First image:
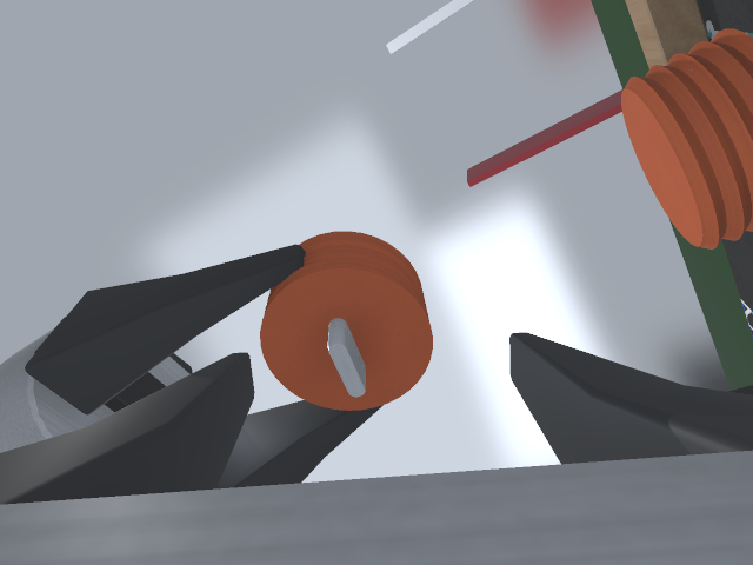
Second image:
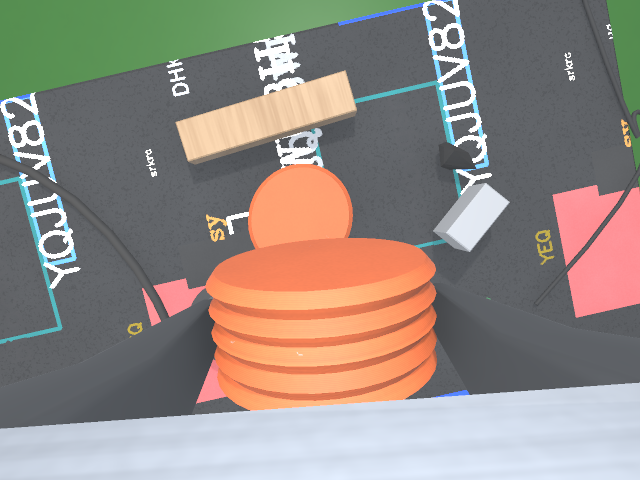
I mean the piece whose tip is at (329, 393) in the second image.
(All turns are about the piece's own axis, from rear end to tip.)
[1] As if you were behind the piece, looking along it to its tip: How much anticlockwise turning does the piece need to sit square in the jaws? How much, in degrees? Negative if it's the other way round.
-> -14
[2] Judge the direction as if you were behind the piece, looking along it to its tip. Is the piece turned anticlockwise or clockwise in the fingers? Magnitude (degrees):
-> 14° anticlockwise
